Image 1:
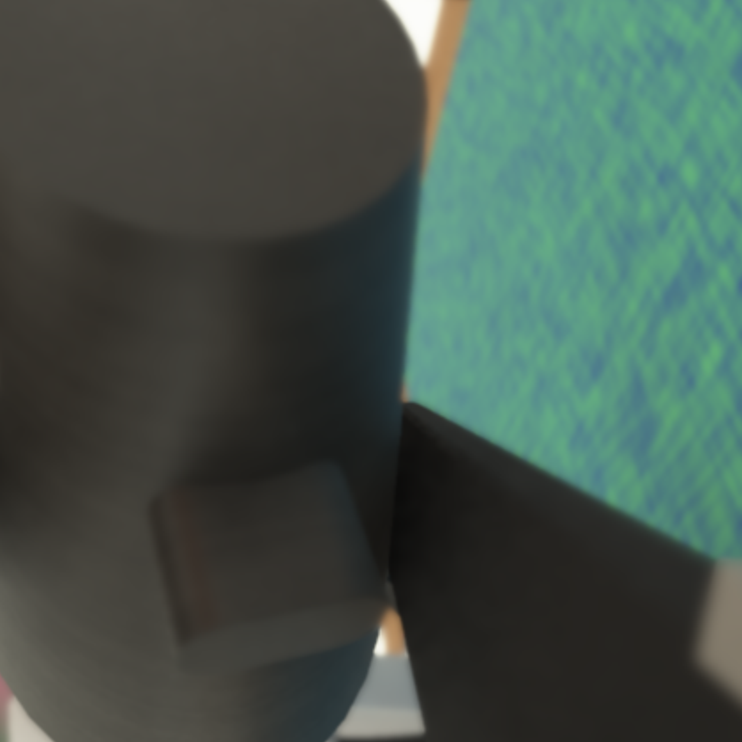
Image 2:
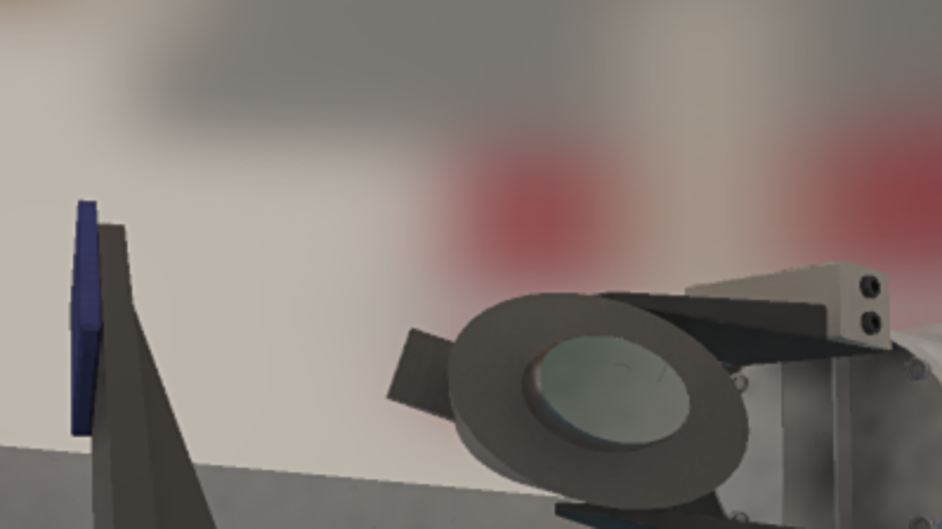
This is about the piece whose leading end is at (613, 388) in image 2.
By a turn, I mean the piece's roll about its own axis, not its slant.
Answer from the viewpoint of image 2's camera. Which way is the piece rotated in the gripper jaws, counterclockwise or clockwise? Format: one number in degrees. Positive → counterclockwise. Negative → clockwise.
-16
